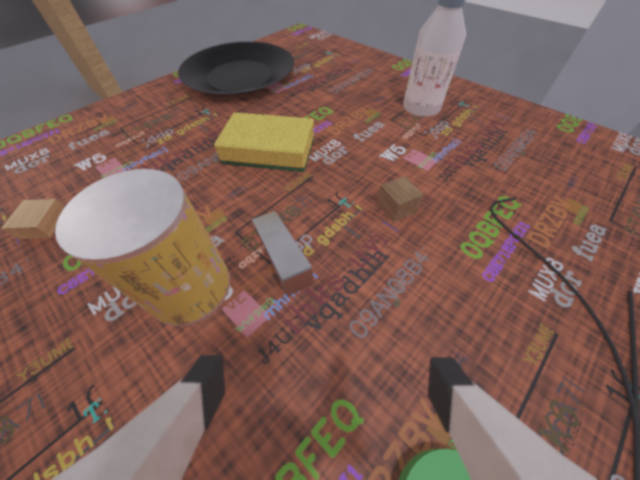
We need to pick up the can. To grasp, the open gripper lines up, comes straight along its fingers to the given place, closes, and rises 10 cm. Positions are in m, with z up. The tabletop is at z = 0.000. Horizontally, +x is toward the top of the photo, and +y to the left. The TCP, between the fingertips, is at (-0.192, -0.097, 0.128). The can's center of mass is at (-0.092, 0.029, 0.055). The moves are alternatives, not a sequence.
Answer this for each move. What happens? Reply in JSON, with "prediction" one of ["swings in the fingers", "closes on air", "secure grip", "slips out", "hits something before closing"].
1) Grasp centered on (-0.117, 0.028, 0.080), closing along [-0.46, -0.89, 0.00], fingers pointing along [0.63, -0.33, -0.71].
{"prediction": "hits something before closing"}
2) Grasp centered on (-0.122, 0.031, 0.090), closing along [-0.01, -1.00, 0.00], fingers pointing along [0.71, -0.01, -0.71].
{"prediction": "slips out"}
